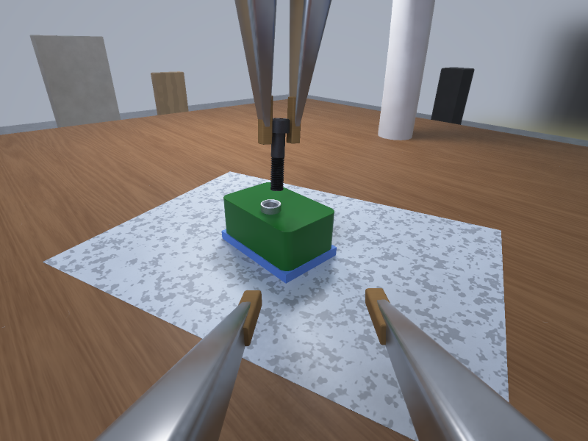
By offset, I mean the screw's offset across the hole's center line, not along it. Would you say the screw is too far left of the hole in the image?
No

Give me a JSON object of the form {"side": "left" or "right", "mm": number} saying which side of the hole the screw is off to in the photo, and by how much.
{"side": "right", "mm": 5.4}

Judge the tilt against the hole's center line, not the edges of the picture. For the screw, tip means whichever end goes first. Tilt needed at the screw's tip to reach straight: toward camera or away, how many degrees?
Away, 8°

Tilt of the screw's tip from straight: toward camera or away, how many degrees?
Toward, 8°

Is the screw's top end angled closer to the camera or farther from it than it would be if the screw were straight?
It's angled farther from the camera.

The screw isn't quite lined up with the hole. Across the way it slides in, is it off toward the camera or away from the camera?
away

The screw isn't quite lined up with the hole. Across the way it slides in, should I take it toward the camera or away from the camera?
toward

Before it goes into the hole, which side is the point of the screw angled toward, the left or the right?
It's angled toward the left.

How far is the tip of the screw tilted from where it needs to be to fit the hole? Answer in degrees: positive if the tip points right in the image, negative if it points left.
-2°

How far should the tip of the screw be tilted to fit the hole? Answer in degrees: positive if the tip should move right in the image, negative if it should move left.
+2°
